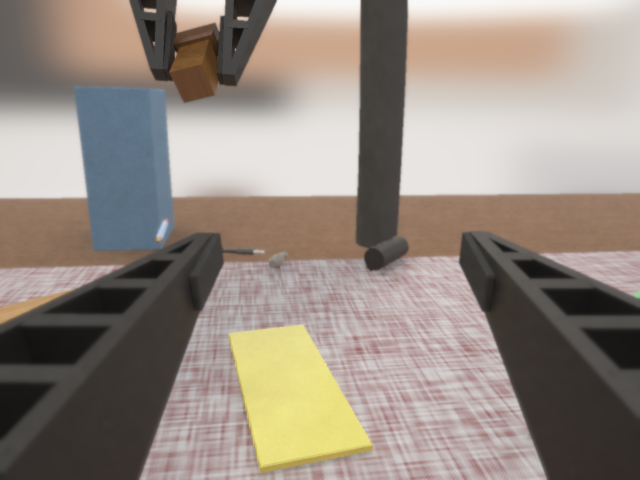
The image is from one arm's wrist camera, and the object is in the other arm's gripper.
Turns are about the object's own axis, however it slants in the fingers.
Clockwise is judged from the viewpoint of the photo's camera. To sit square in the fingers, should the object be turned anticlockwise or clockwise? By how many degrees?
19° clockwise
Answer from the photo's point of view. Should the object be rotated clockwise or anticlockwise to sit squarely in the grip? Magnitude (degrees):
19° clockwise
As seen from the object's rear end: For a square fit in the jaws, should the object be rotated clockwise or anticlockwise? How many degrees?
19° anticlockwise
